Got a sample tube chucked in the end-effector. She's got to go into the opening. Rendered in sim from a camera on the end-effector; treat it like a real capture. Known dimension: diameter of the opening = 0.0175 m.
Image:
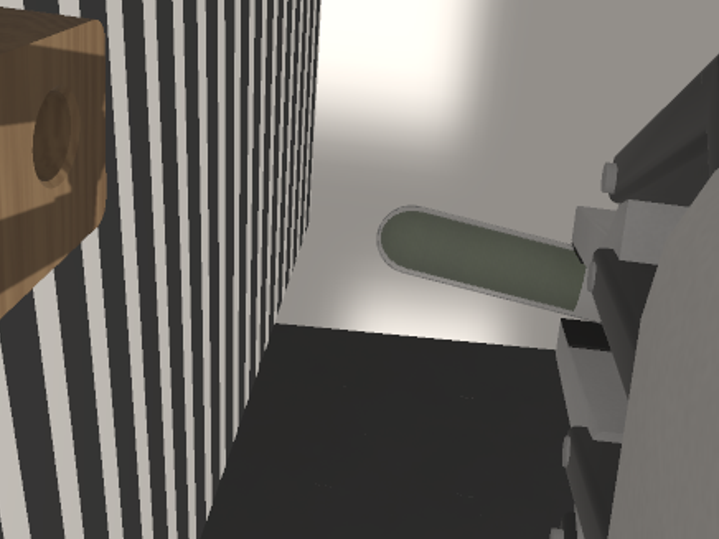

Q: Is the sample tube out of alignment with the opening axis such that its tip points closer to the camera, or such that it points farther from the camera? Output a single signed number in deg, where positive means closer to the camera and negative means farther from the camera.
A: -7
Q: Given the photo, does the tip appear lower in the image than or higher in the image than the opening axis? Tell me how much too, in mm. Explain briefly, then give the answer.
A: Tip at [378, 231], opening at [57, 136]
Gap along the axis ≈ 61.6 mm
Pushed straight in, it lands at [75, 197]
Its miss has a component of 58.5 px down in the image
Scale that way ≈ 5.08 px/mm
Offset = 58.5 / 5.08 = 11.5 mm
Final answer: 11.5 mm lower
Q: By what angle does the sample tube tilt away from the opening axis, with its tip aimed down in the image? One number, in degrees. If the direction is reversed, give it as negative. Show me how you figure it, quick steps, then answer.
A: Tip at [378, 231]
30 mm back along its center line: [515, 265]
If it were straight, that would be at [517, 246]
The difference has a component of 19.1 px down in the image
At about 4.67 px/mm, that's 19.1 / 4.67 = 4.1 mm
Its back end leans asin(4.1 / 30) = 8° that way, so its tip points up in the image
Final answer: -8
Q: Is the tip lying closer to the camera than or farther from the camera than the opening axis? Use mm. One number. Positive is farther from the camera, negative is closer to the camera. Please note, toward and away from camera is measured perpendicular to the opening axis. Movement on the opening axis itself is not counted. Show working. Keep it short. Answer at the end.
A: Tip at [378, 231], opening at [57, 136]
Gap along the axis ≈ 61.6 mm
Pushed straight in, it lands at [75, 197]
Its miss has a component of 26.0 px farther from the camera
Scale that way ≈ 2.14 px/mm
Offset = 26.0 / 2.14 = 12.1 mm
Final answer: +12.1
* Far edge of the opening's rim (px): [76, 140]
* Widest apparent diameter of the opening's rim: 92 px
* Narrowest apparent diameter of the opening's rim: 40 px
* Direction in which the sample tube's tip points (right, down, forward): [-0.97, -0.25, 0.01]
